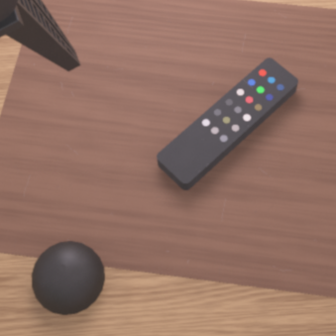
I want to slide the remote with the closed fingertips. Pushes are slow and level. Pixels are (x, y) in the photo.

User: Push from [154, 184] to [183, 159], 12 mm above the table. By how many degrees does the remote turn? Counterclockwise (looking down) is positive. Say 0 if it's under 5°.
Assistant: 0
